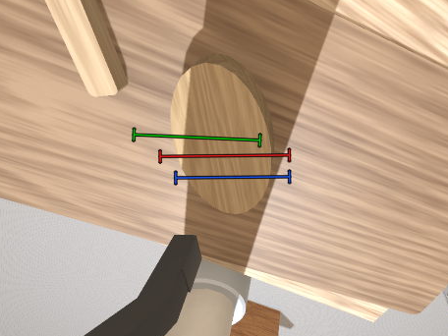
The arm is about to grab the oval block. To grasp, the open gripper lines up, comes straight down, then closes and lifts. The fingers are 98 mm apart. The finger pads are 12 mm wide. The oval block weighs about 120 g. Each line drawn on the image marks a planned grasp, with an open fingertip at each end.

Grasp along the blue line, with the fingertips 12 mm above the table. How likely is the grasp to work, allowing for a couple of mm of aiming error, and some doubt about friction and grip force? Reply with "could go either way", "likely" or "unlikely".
likely
